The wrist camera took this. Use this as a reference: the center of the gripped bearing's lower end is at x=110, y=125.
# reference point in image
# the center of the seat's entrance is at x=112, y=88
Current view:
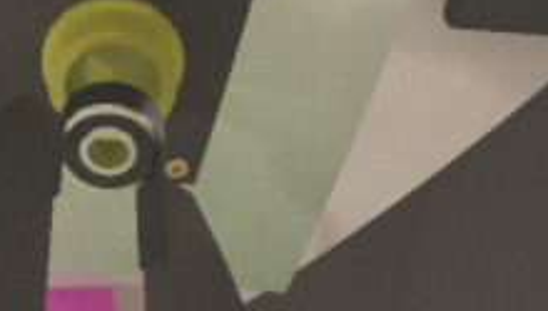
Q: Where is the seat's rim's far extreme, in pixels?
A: x=113, y=128
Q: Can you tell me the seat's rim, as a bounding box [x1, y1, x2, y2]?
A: [63, 44, 162, 128]
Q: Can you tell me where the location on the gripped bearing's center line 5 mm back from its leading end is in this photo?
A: x=109, y=142
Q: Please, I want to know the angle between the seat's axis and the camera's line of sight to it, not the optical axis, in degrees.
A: 31 degrees
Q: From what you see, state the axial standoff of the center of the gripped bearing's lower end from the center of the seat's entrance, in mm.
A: 11.4 mm
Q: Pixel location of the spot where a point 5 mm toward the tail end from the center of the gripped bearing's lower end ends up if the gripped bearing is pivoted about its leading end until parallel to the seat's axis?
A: x=110, y=142
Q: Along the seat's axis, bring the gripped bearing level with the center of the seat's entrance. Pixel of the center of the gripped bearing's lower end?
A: x=110, y=91
